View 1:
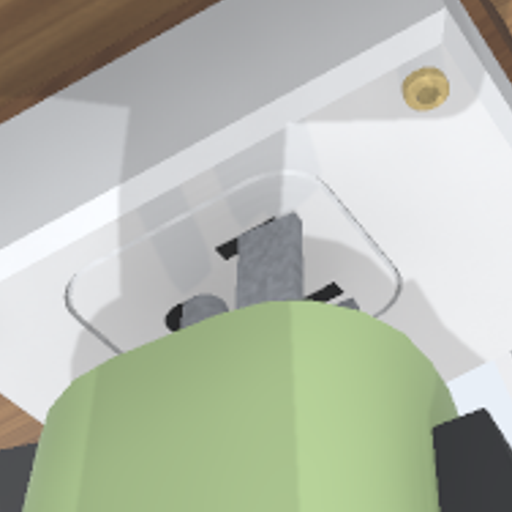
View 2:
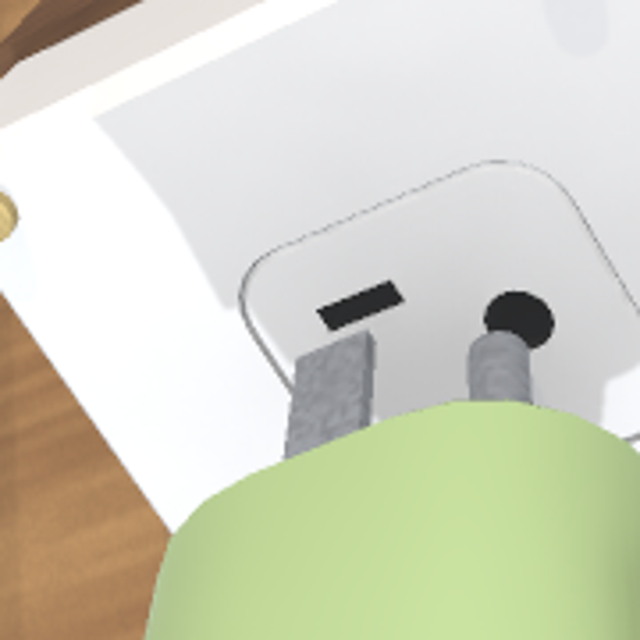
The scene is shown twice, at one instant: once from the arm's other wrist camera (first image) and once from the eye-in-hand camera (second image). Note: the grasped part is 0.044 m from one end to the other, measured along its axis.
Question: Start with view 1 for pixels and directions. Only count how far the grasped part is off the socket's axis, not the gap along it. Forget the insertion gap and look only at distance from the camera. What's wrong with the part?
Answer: Too close to the camera.
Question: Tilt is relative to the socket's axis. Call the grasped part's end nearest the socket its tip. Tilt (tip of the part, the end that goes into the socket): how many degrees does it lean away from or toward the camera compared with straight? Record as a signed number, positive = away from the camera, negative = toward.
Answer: 7.3°
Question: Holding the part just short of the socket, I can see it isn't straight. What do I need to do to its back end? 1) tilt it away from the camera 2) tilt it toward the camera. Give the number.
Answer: 1
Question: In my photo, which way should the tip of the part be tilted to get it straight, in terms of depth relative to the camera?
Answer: Toward the camera
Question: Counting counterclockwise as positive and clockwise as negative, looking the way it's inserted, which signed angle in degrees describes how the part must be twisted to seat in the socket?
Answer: 2.2°
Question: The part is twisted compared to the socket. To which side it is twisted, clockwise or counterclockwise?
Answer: Clockwise
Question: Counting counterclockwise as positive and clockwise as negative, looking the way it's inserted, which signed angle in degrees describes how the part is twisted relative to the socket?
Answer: -2.2°
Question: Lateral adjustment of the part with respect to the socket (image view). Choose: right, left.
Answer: Left
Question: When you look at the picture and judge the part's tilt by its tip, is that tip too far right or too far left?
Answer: The tip is too far right.
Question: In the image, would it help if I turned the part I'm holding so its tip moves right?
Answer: No
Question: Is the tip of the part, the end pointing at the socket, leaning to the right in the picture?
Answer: Yes
